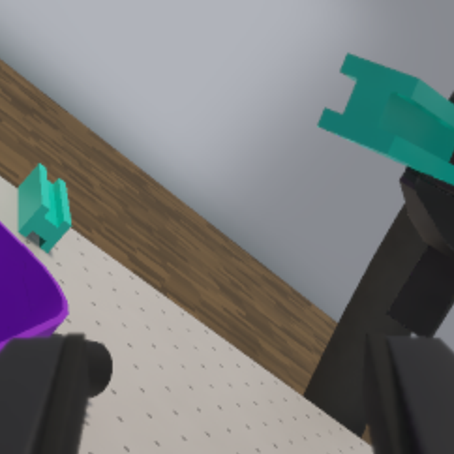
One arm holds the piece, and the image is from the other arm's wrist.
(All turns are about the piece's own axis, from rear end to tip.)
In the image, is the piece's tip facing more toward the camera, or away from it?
Toward
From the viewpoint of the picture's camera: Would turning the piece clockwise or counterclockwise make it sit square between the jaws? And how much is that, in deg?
Clockwise, 9°
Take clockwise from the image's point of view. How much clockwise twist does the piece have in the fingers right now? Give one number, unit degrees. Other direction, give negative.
-9
